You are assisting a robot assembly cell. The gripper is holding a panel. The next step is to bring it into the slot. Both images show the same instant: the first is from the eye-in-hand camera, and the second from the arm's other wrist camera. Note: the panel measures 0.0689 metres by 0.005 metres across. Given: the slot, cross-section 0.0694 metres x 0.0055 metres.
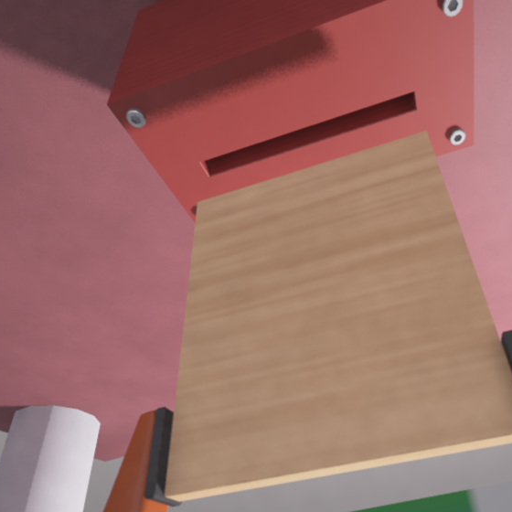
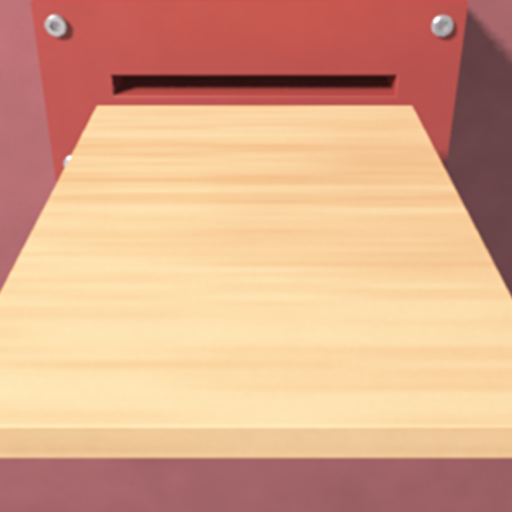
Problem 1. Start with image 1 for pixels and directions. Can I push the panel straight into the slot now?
Yes. It's lined up and straight, so guide it straight in.
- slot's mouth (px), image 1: (305, 136)
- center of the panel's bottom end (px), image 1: (309, 174)
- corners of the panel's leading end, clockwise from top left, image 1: (197, 201), (426, 130), (428, 146), (206, 214)
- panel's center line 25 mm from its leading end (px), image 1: (315, 235)
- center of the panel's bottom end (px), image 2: (254, 116)
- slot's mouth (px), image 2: (254, 85)
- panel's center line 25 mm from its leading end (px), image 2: (254, 170)
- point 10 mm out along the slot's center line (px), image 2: (254, 101)
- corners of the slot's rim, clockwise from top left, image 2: (112, 75), (397, 75), (395, 96), (114, 96)
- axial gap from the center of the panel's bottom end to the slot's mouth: 18.6 mm
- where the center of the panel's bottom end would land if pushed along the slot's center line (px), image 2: (254, 84)
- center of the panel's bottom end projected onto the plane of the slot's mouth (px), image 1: (305, 137)

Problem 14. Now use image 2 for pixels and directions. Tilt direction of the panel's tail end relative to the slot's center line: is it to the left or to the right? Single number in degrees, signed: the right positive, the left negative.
0
